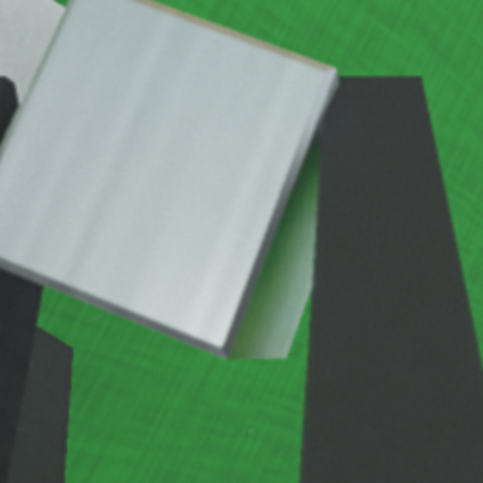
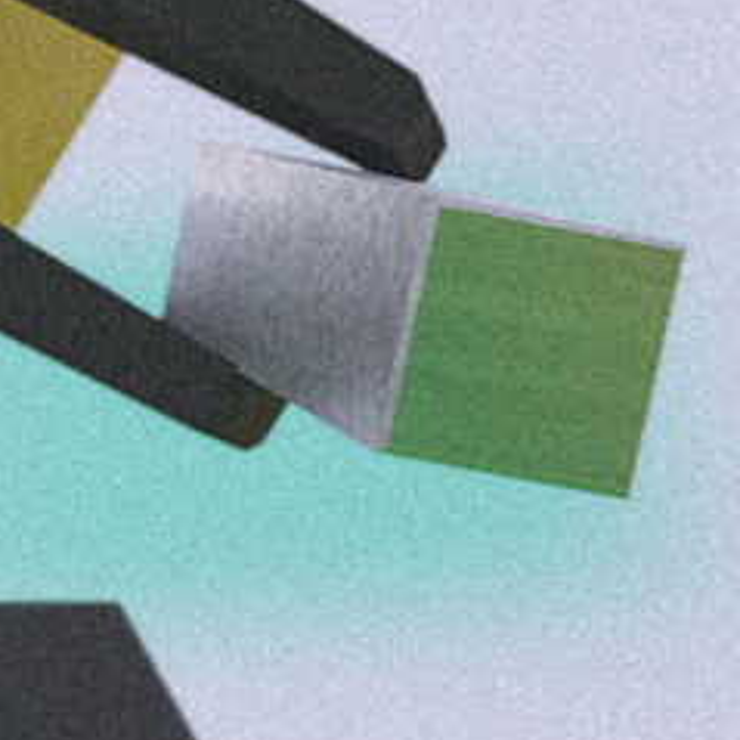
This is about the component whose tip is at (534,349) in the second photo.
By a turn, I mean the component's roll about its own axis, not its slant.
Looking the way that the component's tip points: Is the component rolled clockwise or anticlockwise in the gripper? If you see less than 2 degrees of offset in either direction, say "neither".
Clockwise
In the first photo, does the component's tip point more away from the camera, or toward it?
Away
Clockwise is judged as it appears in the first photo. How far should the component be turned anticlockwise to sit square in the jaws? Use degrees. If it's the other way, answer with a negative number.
20.0
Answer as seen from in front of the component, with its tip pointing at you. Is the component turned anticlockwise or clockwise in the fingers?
Anticlockwise
